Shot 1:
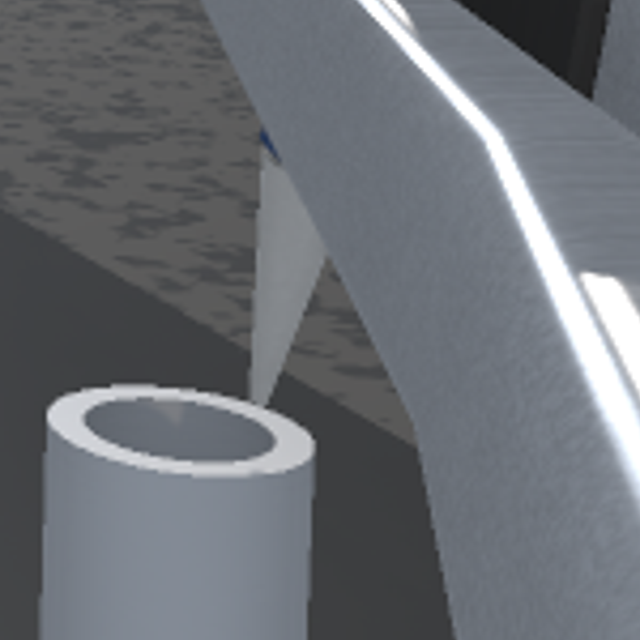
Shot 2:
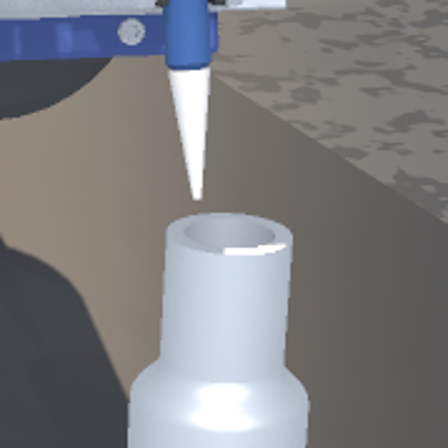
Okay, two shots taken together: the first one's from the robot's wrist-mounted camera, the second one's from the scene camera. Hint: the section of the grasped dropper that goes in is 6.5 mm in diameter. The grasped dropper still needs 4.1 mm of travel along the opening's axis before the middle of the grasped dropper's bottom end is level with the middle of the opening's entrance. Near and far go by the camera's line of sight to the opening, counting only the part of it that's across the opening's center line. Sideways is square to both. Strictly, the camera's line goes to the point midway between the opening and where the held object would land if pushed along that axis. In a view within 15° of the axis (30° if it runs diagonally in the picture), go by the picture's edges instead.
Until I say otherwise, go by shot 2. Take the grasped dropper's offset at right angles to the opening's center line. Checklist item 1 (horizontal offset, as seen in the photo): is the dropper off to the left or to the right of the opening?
Left
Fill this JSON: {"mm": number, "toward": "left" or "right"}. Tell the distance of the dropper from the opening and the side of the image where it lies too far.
{"mm": 5.3, "toward": "left"}
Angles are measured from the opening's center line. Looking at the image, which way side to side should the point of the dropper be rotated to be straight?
Left
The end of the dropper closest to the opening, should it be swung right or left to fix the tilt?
It should be swung left.
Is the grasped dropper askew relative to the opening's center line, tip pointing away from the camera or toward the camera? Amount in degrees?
Toward, 13°
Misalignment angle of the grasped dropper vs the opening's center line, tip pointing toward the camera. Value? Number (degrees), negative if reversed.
+13
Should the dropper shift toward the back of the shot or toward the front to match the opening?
Toward the front
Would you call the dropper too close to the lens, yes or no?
No
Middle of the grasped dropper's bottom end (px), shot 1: (258, 400)
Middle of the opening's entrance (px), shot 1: (178, 428)
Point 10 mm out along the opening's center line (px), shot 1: (182, 302)
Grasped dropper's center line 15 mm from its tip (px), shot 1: (297, 222)
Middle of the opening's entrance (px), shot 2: (229, 233)
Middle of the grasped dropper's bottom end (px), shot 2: (197, 198)
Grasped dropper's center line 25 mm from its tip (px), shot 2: (187, 38)
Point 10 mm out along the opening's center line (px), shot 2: (233, 172)
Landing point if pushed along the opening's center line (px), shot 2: (195, 223)
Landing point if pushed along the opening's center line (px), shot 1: (256, 454)
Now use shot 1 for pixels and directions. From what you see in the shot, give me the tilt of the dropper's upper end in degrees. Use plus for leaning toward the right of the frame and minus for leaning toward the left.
8°
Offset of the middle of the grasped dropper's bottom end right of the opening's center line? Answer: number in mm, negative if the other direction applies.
+5.6
